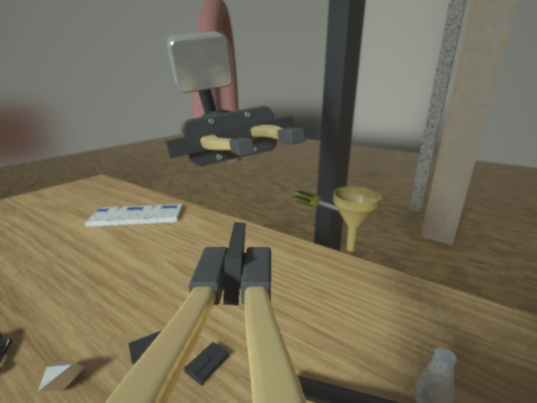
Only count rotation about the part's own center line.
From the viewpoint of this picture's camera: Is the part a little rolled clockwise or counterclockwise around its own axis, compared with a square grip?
clockwise

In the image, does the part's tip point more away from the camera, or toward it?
away
